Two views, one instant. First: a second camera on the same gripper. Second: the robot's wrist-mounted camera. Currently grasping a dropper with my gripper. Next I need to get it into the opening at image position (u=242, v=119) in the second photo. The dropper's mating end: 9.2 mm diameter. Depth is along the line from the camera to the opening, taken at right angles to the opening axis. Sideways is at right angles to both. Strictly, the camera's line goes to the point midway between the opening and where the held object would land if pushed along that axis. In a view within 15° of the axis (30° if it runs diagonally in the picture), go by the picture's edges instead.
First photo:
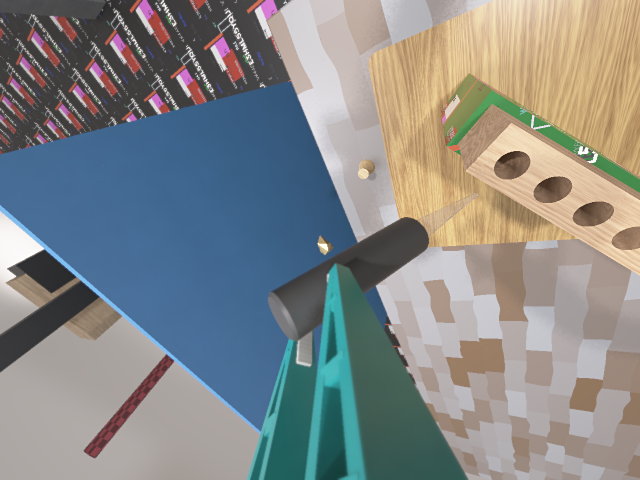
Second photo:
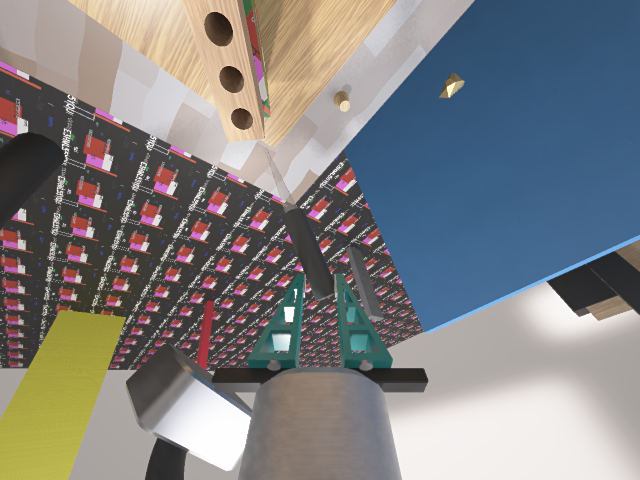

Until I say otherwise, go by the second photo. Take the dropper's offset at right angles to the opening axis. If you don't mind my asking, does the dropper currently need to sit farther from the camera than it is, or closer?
closer
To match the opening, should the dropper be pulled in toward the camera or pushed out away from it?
Pulled in
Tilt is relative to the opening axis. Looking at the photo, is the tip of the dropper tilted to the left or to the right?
To the left.
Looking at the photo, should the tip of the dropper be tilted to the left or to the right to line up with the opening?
To the right.
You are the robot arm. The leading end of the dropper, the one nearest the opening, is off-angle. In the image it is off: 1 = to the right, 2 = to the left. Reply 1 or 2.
2
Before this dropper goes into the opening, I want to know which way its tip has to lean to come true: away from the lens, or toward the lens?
Away from the lens
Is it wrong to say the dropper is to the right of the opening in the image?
No
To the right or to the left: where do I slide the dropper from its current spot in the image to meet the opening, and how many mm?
To the left, 16.3 mm
